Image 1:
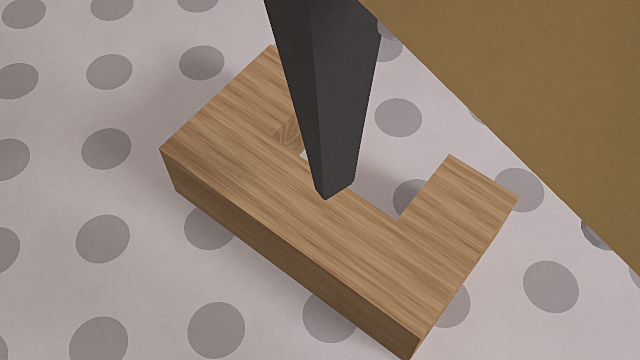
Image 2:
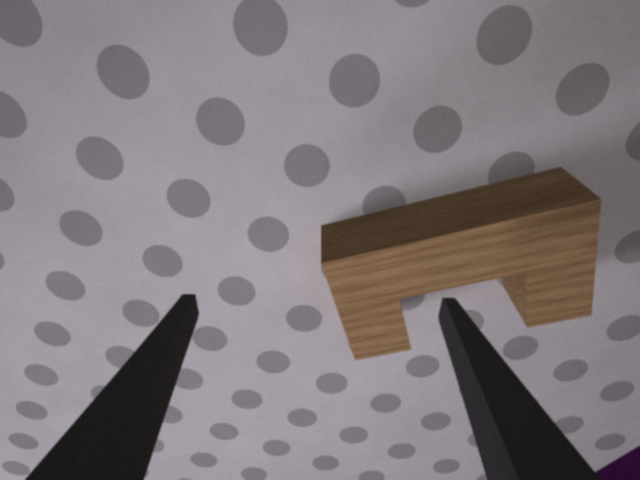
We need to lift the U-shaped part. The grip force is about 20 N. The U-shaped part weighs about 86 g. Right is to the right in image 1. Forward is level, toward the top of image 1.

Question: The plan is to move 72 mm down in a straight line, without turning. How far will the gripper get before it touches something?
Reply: About 25 mm
